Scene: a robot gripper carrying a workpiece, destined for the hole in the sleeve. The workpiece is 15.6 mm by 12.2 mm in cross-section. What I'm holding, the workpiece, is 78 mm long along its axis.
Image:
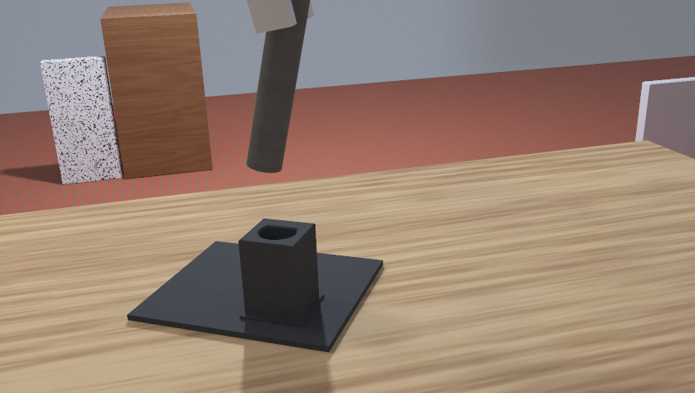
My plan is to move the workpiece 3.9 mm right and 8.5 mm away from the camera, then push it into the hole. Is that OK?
Not yet. Swing the workpiece's upper end 13° left and 2° away from the camera, pivoting on its tip. Then make that move, and push it straight in.
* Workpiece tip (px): (264, 166)
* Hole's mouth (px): (277, 231)
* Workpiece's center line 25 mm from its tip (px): (272, 111)
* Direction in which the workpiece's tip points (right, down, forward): [-0.19, 0.92, 0.35]
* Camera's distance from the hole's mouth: 32.4 cm
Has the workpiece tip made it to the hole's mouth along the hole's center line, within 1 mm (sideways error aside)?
No
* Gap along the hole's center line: 35.1 mm
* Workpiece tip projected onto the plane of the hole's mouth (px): (269, 239)
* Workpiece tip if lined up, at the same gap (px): (272, 160)
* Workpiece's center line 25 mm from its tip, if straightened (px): (259, 110)
